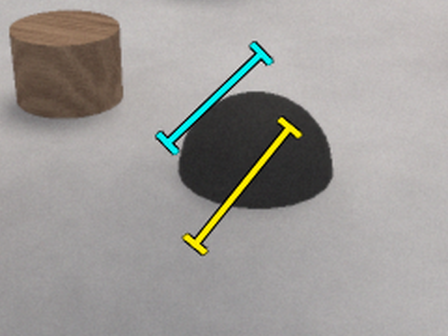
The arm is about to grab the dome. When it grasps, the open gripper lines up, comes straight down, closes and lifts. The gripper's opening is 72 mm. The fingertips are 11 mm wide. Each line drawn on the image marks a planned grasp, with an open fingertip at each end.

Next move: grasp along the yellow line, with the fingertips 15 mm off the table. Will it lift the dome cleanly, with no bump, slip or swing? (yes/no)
no
